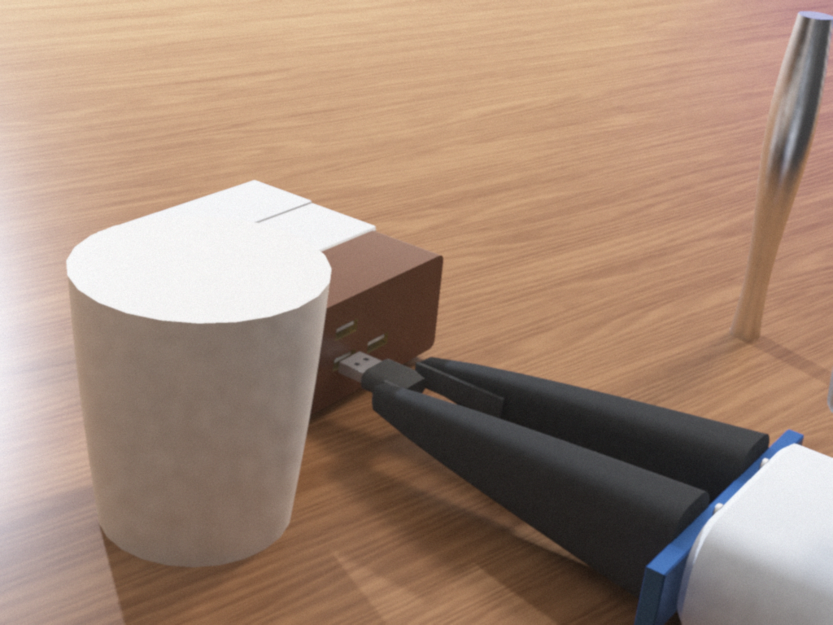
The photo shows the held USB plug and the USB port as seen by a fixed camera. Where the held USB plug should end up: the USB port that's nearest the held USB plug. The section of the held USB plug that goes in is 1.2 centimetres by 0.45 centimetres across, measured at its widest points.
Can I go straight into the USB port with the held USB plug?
Yes. It's lined up and straight, so guide it straight in.
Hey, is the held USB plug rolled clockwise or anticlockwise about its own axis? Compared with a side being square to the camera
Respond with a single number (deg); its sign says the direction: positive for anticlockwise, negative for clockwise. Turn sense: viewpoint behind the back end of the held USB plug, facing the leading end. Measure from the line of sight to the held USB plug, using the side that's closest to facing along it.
33
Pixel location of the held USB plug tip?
[348, 361]
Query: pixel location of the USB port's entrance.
[344, 360]
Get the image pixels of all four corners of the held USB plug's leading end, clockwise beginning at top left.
[338, 361], [359, 350], [358, 361], [337, 372]
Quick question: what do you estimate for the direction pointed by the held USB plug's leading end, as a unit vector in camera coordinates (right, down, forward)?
[-0.80, -0.32, 0.51]
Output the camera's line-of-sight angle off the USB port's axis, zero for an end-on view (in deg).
58°
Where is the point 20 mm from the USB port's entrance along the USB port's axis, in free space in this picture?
[388, 379]
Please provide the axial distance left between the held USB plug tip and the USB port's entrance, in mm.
2 mm
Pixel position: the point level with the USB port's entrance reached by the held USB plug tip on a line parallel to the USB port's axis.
[344, 359]
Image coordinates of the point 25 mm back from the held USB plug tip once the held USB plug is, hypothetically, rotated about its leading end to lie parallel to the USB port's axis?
[404, 386]
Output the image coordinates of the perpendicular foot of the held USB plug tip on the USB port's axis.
[348, 362]
